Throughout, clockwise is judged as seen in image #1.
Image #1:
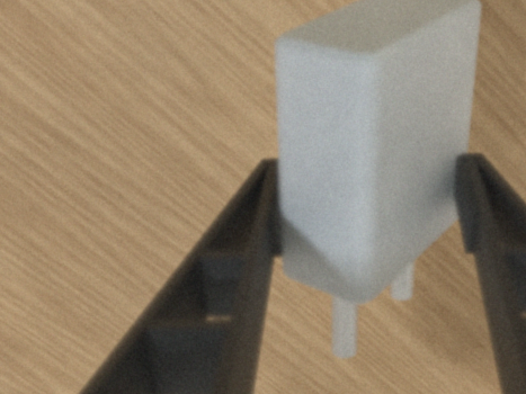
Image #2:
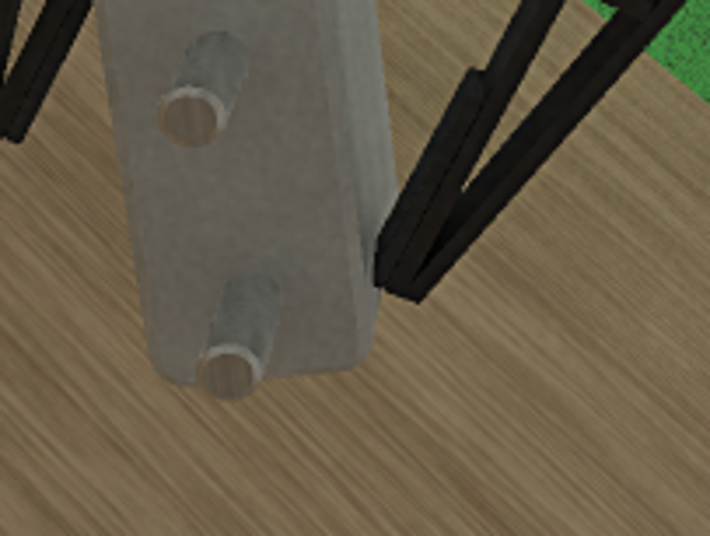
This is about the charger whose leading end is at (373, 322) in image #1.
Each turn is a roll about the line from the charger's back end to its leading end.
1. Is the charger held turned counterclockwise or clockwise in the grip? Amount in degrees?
clockwise, 31.5°
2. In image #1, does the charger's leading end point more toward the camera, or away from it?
away
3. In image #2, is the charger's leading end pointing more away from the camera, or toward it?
toward
